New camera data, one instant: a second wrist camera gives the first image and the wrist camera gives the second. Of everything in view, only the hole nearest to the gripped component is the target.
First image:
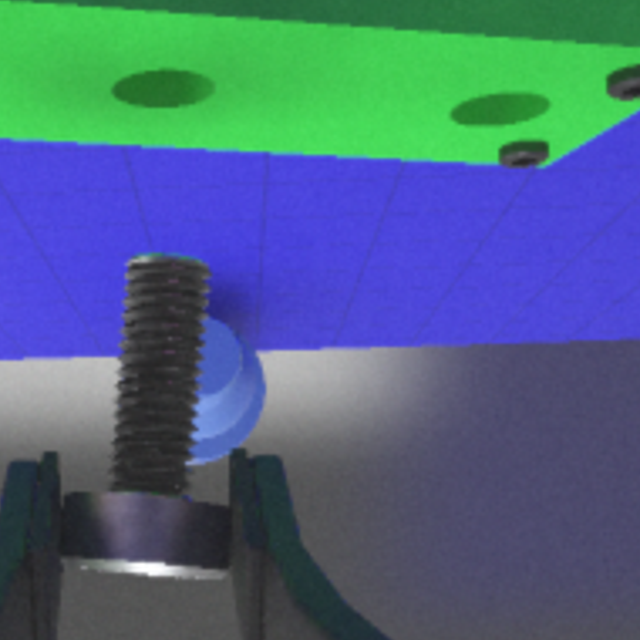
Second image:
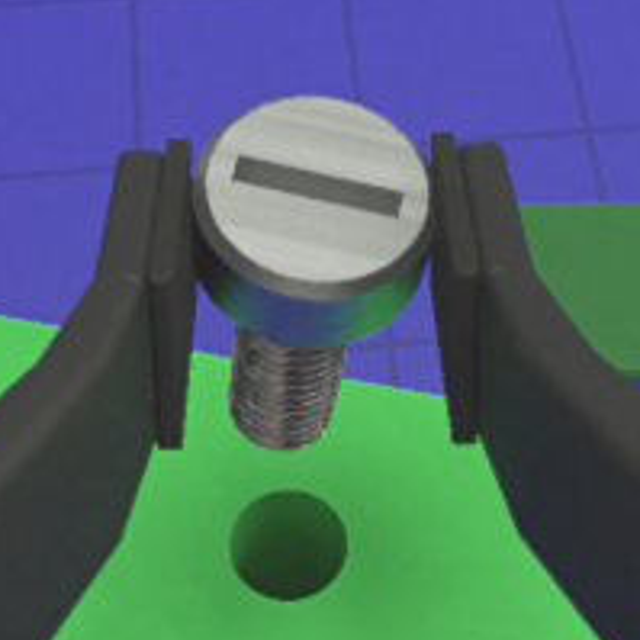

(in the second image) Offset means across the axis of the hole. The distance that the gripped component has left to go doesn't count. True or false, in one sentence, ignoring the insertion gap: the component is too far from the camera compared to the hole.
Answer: True, it is too far from the camera.

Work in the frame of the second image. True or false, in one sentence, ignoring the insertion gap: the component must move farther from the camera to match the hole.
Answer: False, it must not move farther from the camera.

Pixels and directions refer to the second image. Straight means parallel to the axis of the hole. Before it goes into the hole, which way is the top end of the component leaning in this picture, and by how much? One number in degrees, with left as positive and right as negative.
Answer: -6°

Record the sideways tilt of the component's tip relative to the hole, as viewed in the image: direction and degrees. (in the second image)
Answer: Left, 6°
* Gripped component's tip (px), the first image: (169, 263)
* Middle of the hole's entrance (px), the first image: (163, 89)
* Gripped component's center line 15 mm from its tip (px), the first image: (155, 428)
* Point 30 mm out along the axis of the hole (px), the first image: (171, 426)
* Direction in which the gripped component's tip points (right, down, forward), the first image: [0.09, -0.99, 0.11]
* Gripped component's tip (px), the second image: (280, 405)
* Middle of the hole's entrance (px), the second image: (288, 544)
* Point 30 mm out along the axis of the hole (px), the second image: (277, 350)
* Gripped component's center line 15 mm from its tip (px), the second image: (298, 297)
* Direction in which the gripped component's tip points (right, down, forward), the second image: [-0.09, 0.60, 0.80]
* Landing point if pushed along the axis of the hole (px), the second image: (285, 494)
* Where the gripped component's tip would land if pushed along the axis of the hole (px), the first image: (165, 106)

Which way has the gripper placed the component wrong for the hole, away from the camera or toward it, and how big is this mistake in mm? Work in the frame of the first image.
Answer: Away from the camera, 4 mm.
